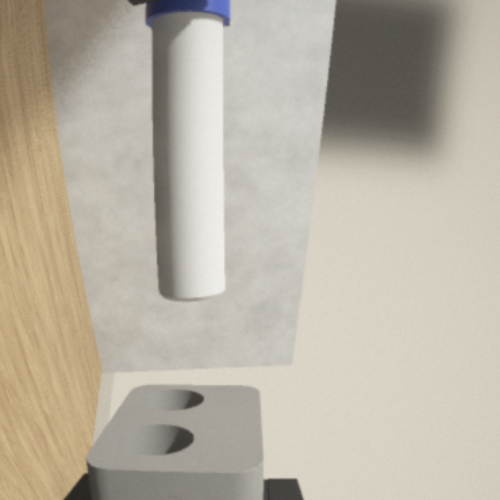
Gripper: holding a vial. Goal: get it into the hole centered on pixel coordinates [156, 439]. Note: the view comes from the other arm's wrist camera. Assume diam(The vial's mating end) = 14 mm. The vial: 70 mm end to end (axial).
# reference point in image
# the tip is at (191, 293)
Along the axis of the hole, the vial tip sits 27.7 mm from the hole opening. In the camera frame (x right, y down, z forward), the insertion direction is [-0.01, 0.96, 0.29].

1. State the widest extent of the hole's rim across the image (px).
75 px
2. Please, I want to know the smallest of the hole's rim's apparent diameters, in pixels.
31 px
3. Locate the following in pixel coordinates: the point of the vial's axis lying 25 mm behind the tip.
(188, 174)
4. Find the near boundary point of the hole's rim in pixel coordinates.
(155, 455)
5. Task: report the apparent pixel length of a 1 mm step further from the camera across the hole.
2.0
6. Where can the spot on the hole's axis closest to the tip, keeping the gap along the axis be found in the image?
(150, 303)
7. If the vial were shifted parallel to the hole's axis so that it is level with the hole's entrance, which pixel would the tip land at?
(194, 417)
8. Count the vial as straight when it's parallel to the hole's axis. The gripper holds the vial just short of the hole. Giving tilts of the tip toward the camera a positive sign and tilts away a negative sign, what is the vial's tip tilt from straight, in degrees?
-6°
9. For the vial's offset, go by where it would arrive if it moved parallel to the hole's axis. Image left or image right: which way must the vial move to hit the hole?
Image left
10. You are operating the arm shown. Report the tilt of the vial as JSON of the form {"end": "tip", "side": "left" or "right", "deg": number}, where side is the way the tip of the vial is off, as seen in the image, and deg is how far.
{"end": "tip", "side": "right", "deg": 2}
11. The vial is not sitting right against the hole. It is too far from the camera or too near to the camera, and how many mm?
Too far from the camera, by 11.1 mm.
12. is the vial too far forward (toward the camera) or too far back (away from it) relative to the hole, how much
too far back, 11.1 mm
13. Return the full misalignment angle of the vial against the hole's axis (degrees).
7°
